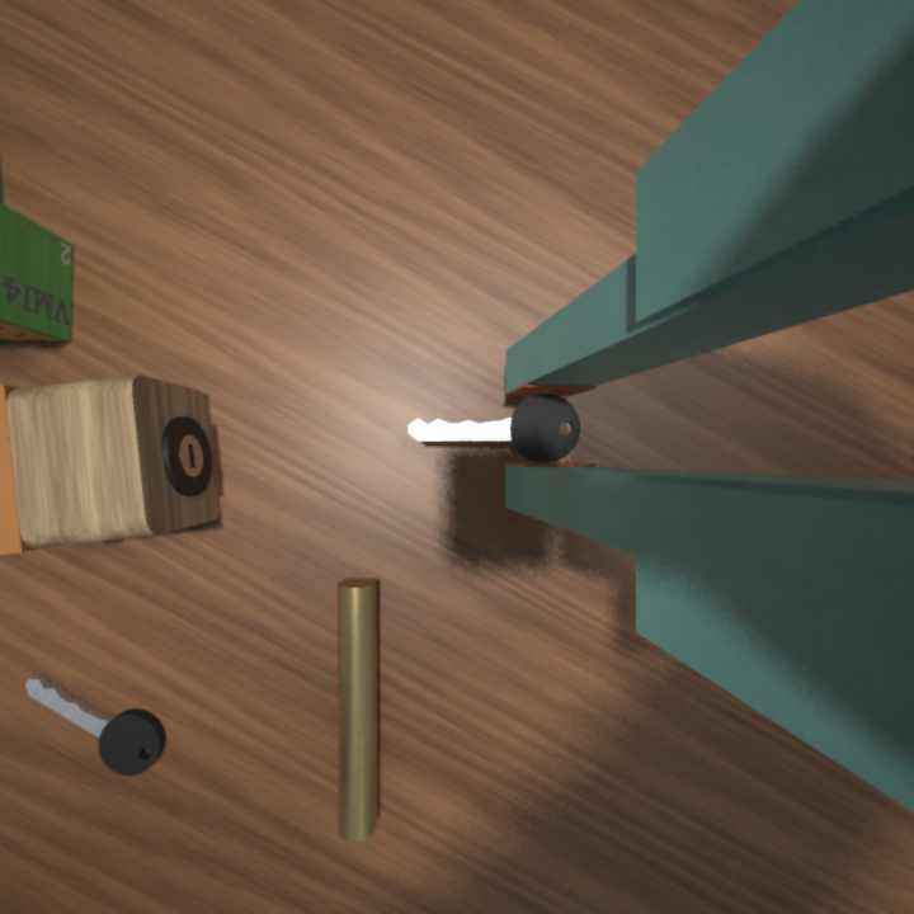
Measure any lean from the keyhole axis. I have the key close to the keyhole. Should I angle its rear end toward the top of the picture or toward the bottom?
Top
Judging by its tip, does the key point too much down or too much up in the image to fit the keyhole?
up
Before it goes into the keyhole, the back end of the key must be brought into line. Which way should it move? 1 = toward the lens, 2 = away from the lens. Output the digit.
2
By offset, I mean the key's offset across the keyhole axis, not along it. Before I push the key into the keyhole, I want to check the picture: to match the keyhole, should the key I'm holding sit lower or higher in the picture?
lower
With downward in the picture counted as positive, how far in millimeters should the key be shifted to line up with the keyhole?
+0.8 mm
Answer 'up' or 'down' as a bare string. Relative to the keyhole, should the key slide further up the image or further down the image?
down
